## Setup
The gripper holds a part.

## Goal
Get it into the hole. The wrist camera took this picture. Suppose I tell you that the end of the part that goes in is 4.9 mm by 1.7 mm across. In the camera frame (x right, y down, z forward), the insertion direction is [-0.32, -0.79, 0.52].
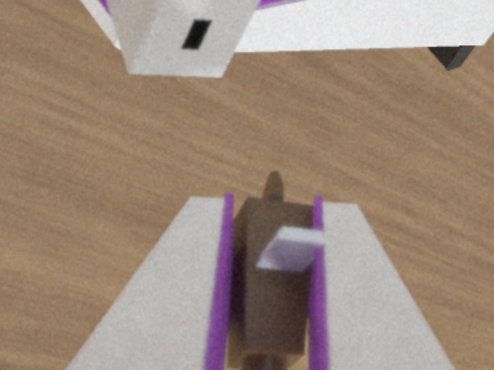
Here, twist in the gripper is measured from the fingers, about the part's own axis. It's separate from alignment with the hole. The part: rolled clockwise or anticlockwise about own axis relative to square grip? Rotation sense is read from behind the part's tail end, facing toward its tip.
clockwise
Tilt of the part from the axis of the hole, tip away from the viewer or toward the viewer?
toward
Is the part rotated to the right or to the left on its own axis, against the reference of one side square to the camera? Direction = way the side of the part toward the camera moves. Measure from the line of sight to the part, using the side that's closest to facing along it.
right
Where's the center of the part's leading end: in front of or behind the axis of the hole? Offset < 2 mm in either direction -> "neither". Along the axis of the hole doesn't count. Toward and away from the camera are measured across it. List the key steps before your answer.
Tip at [273, 174], hole at [196, 34]
Gap along the axis ≈ 22.0 mm
Pushed straight in, it lands at [226, 49]
Its miss has a component of 24.1 px away from the viewer
Scale that way ≈ 4.68 px/mm
Offset = 24.1 / 4.68 = 5.1 mm
Final answer: behind
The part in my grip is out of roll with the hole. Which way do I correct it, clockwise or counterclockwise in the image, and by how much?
Clockwise, by 9°.
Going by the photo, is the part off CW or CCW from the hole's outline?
It's off 9° CCW.
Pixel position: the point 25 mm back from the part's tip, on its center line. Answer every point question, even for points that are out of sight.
[264, 365]
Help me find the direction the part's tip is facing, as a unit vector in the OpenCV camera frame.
[0.02, -0.91, 0.42]
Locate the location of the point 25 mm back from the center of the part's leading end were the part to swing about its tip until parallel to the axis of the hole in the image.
[336, 344]
